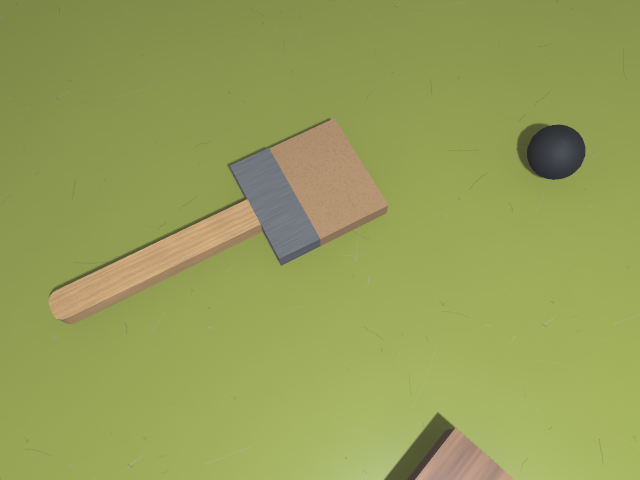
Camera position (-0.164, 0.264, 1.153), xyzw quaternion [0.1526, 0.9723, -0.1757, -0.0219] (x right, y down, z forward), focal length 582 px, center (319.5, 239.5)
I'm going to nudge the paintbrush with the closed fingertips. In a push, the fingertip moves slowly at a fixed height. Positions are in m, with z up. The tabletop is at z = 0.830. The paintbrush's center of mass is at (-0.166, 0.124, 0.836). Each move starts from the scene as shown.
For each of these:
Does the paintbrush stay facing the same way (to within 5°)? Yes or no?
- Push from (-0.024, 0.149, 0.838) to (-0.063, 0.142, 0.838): Yes
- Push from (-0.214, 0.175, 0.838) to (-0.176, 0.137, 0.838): Yes
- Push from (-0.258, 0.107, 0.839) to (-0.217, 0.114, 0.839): Yes
